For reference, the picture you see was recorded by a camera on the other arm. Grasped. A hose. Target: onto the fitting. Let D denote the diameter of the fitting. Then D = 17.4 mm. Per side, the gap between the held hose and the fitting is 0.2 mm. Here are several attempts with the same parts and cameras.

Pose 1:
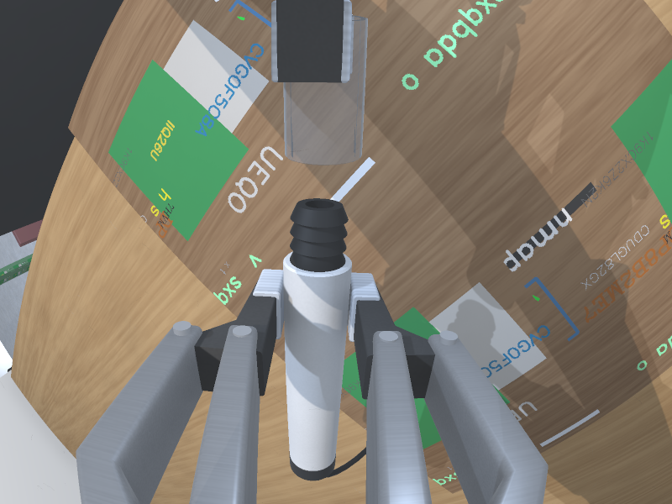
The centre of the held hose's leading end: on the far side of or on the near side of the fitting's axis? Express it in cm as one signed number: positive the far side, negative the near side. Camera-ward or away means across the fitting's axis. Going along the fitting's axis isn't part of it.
-0.19
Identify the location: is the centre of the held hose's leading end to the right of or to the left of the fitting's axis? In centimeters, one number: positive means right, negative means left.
0.04
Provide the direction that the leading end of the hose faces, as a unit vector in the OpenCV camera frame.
[-0.02, 0.85, 0.52]

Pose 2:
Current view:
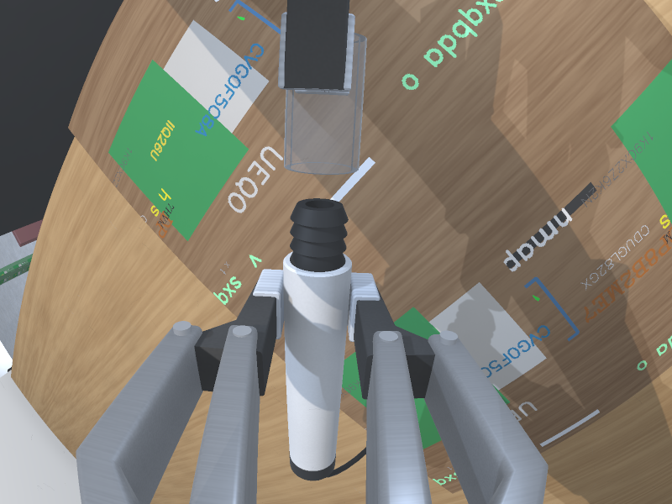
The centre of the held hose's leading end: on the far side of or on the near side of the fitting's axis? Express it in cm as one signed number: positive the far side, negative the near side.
0.00
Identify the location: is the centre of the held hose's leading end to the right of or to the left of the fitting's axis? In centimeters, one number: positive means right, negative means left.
0.00
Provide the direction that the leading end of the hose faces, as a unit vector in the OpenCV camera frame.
[-0.05, 0.92, 0.39]

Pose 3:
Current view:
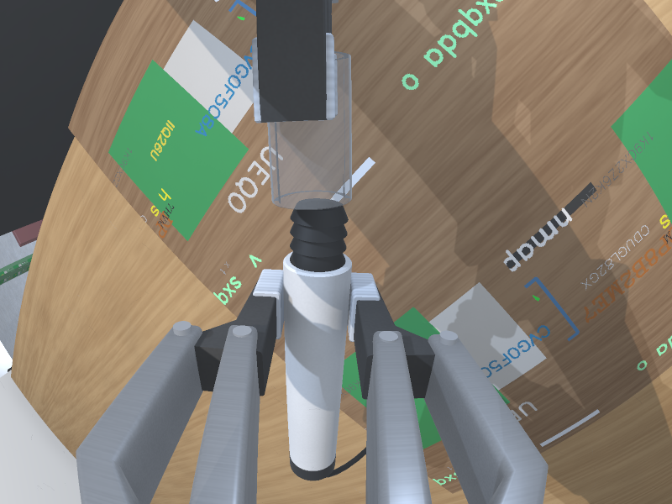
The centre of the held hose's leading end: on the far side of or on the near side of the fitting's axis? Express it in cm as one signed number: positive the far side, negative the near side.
-0.89
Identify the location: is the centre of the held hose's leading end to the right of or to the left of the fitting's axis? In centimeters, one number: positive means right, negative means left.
-0.23
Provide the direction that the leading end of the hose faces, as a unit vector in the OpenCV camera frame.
[0.01, 0.92, 0.39]

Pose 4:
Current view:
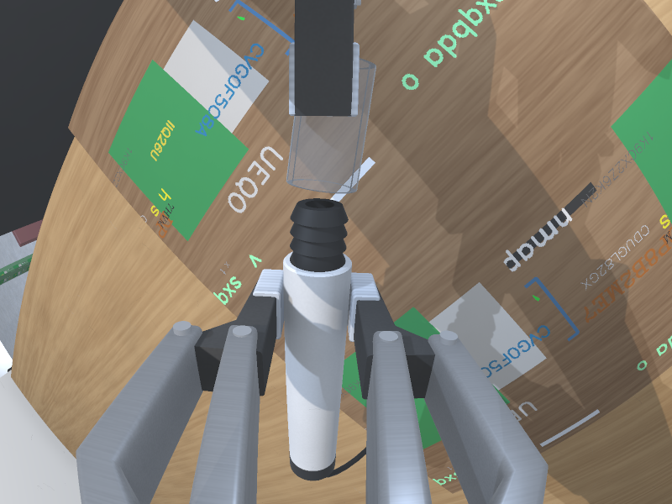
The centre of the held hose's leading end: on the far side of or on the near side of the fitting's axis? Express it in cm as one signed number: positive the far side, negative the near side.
0.33
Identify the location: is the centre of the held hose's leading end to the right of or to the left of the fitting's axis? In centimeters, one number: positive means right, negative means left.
0.03
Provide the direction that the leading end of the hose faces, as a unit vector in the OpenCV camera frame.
[-0.14, 0.93, 0.33]

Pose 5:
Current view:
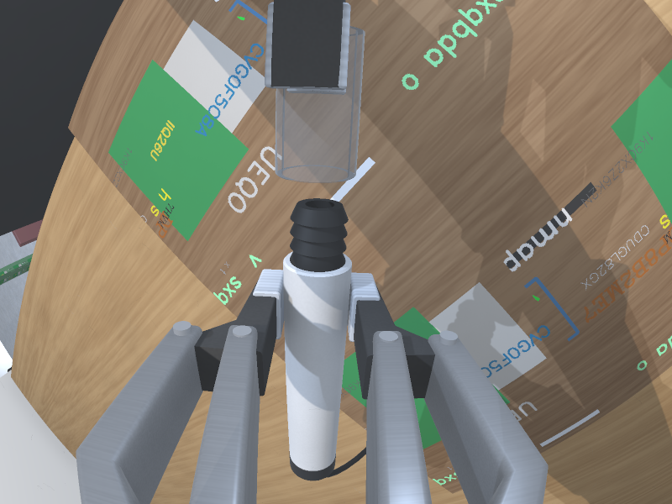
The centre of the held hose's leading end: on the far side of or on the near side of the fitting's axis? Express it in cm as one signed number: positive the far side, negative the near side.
-0.80
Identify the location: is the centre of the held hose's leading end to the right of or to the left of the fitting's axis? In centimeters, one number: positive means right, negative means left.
-0.15
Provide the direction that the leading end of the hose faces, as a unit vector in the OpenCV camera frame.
[-0.05, 0.90, 0.43]
